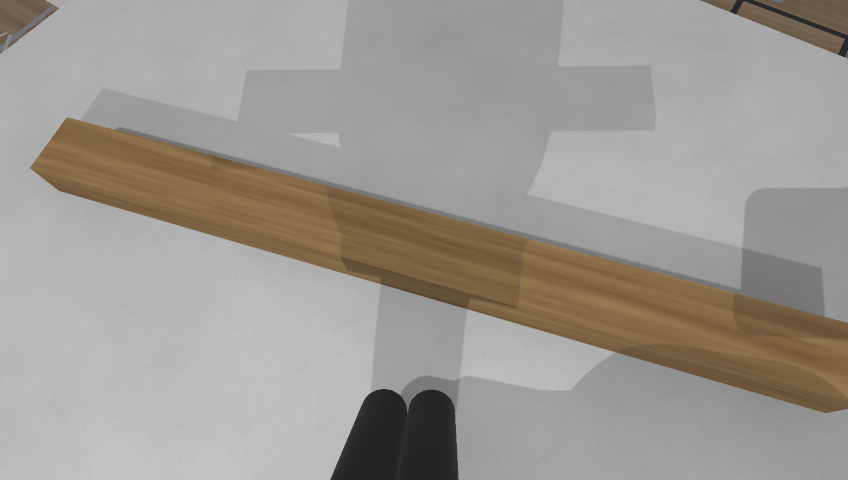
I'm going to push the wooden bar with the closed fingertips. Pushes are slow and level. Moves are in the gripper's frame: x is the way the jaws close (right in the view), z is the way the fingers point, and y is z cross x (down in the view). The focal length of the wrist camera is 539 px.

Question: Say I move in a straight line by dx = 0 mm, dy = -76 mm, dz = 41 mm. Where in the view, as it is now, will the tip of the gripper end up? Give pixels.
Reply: (415, 164)

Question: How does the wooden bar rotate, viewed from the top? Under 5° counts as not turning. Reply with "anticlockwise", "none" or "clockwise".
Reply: anticlockwise
